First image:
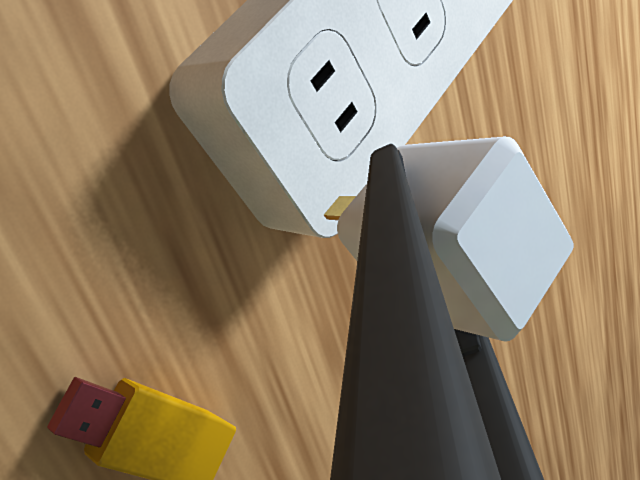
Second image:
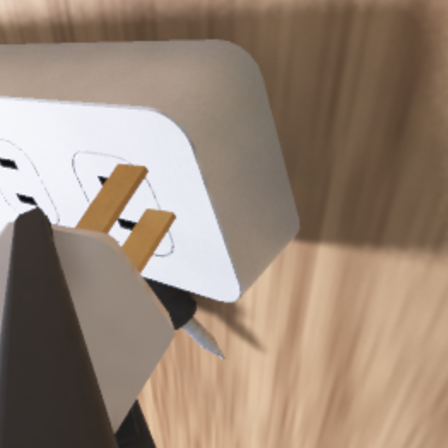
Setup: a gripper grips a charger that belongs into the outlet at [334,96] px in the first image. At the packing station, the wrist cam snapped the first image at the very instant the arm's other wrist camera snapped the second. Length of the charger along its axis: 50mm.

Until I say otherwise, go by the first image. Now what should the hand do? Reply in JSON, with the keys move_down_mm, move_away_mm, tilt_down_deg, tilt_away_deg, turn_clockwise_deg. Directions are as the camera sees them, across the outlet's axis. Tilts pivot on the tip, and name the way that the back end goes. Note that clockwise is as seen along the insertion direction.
{"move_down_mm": -30.9, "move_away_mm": 4.6, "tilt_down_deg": 4, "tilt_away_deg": 10, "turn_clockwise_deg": 0}
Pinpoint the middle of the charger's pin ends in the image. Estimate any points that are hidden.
(347, 226)
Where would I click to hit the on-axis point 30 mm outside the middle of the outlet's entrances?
(434, 92)
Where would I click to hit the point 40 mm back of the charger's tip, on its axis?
(477, 238)
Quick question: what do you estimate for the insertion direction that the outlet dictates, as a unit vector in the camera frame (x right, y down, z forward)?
[-0.69, -0.13, 0.71]
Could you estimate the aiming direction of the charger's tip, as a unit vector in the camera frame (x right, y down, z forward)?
[-0.56, -0.07, 0.83]
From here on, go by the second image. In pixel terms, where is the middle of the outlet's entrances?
(122, 205)
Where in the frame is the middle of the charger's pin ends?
(148, 189)
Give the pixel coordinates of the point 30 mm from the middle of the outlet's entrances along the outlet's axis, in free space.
(35, 293)
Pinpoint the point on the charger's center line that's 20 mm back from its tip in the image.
(92, 275)
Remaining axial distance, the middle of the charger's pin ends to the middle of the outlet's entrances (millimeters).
11.3 mm
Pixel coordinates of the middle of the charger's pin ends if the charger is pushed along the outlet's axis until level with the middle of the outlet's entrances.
(186, 150)
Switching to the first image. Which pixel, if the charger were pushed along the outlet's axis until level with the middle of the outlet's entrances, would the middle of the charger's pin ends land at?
(314, 221)
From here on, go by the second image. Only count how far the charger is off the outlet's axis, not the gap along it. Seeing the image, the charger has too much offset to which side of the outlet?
The right
